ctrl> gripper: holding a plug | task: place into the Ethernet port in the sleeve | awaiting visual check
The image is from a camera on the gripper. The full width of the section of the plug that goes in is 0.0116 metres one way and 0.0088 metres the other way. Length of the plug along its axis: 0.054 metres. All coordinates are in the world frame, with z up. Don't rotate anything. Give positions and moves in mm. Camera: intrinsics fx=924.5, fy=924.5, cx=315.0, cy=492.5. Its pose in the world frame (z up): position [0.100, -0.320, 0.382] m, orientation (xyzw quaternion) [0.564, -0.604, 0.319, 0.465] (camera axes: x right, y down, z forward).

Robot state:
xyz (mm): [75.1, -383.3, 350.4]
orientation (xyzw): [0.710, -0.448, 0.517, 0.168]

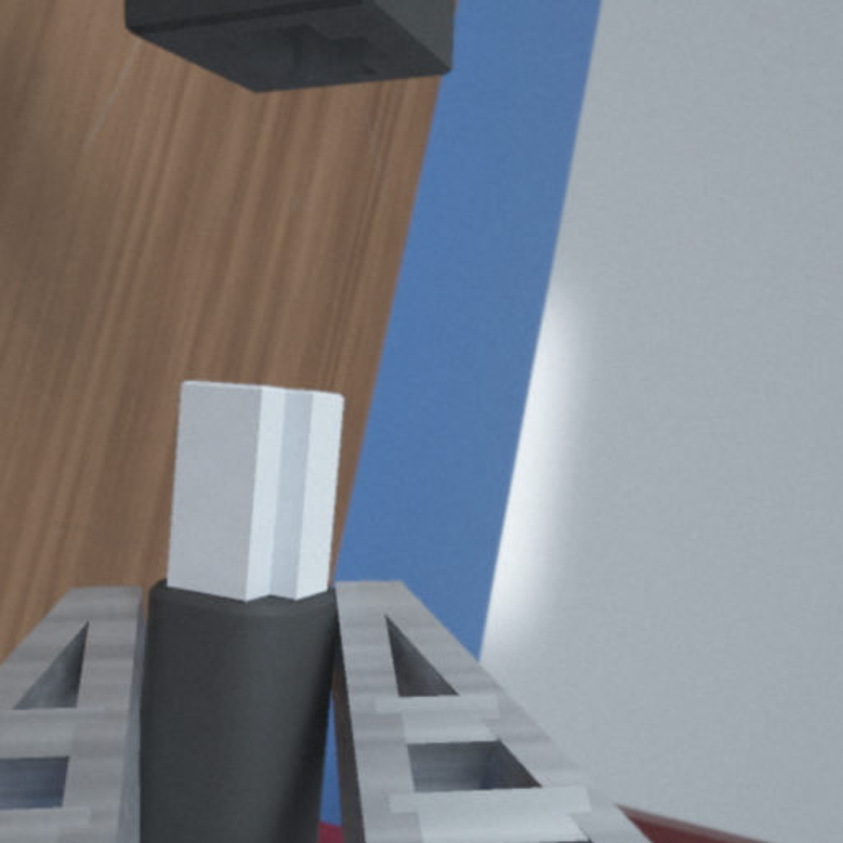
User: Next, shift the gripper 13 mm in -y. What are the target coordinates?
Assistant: [75.1, -396.3, 350.4]
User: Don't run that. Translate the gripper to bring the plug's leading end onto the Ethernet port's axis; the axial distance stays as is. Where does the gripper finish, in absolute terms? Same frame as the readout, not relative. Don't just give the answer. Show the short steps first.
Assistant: Now at [75.1, -383.3, 350.4]
Move by [0.2, 1.9, 3.4]
x: 75.1 + 0.2 = 75.3
y: -383.3 + 1.9 = -381.4
z: 350.4 + 3.4 = 353.8
Answer: [75.3, -381.4, 353.8]
